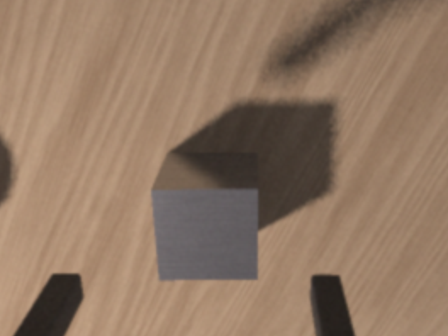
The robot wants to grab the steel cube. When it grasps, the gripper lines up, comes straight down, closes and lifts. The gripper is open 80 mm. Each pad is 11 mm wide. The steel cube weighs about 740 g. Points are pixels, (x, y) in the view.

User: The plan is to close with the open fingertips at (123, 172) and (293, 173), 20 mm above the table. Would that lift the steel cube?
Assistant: Yes
